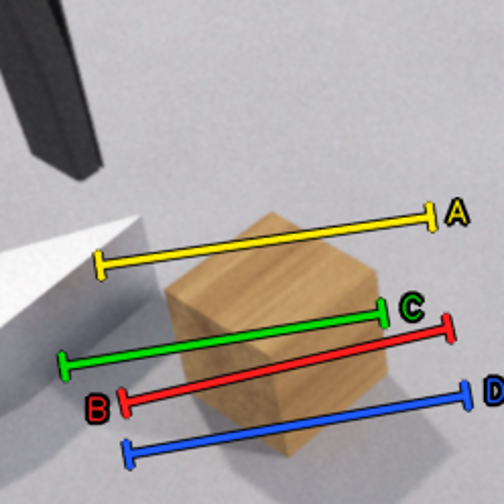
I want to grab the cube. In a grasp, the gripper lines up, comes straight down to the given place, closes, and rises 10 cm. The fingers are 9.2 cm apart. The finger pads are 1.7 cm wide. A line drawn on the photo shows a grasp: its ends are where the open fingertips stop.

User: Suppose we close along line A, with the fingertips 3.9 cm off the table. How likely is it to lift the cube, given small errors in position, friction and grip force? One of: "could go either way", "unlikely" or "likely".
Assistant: unlikely
